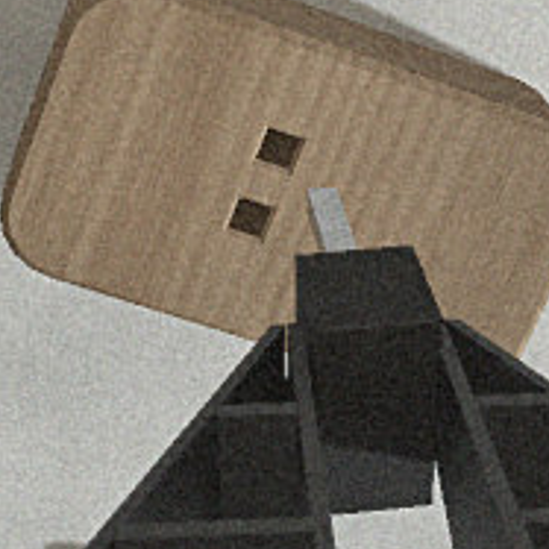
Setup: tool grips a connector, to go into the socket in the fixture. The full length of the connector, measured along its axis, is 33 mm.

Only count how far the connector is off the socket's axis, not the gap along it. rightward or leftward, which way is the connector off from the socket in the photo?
rightward
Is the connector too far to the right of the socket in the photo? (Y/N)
Y
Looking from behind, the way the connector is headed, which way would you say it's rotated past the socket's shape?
Counterclockwise.
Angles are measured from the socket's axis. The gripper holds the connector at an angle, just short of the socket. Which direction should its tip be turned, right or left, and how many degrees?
Right, 2 degrees
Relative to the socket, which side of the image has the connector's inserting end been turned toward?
Left
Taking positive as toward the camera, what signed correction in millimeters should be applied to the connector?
-4 mm
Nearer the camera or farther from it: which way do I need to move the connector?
Farther from it.
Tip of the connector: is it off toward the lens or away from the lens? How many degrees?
Toward the lens, 9°
